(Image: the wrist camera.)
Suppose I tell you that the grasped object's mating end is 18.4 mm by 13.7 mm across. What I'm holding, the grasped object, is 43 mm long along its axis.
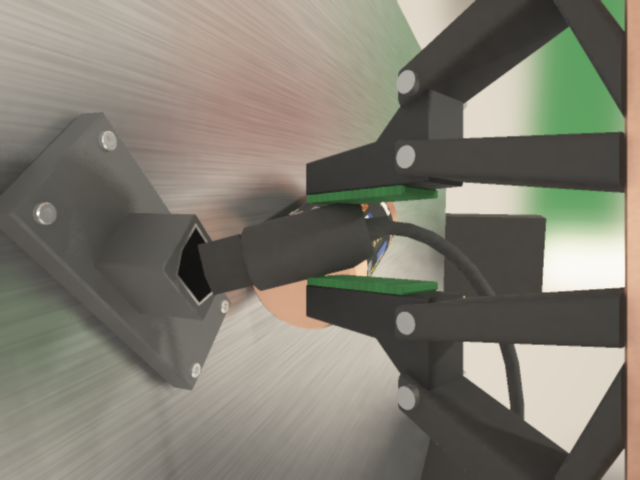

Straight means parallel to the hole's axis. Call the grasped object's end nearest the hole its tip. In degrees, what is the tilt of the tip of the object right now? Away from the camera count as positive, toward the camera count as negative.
-12.7°

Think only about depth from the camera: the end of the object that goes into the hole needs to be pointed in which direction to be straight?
Away from the camera

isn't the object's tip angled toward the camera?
yes

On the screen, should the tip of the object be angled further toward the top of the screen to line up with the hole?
Yes

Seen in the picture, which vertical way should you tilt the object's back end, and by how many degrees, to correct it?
Down, 17.9°

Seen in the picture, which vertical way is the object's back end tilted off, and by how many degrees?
Up, 17.9°

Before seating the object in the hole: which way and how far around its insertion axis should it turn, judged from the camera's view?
clockwise 41.2°
